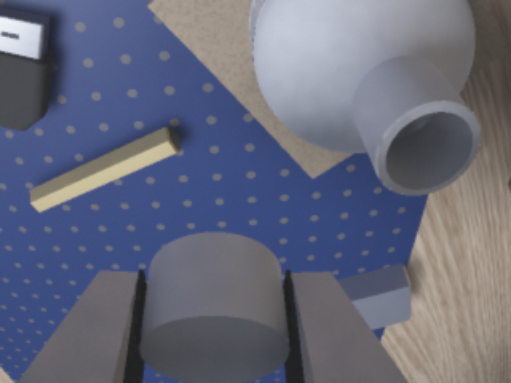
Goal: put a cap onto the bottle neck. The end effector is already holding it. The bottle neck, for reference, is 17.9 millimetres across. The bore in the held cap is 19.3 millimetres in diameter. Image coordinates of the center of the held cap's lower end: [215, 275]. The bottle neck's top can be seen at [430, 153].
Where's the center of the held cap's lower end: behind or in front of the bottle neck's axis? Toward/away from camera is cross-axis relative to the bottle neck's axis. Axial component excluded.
Behind

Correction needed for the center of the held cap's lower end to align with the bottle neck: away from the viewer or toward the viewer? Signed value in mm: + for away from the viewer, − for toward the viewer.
-13.4
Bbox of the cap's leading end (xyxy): [149, 230, 280, 311]
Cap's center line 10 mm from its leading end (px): [214, 324]
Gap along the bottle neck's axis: 2.6 mm
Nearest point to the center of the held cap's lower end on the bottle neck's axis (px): [436, 163]
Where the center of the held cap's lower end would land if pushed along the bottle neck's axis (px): [215, 263]
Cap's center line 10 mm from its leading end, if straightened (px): [214, 324]
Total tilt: 0°
